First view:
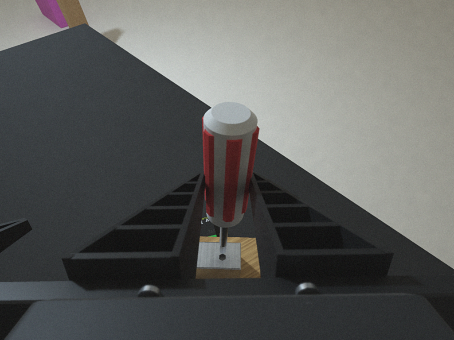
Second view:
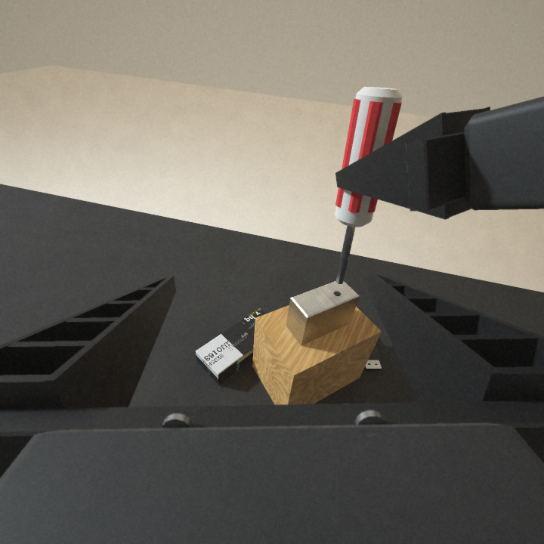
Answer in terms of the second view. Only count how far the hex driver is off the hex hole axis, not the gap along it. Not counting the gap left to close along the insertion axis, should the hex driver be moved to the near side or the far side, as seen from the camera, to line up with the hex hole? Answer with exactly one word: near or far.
near

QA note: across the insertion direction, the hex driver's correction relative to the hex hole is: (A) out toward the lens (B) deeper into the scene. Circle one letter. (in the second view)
A

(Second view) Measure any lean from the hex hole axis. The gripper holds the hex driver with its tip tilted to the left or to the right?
The tip is tilted to the right.

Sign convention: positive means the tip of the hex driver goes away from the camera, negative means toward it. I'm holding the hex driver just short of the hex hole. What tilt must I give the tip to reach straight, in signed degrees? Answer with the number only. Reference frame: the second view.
6

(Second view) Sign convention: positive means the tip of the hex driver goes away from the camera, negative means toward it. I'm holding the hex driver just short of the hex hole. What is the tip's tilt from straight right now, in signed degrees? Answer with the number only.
-6
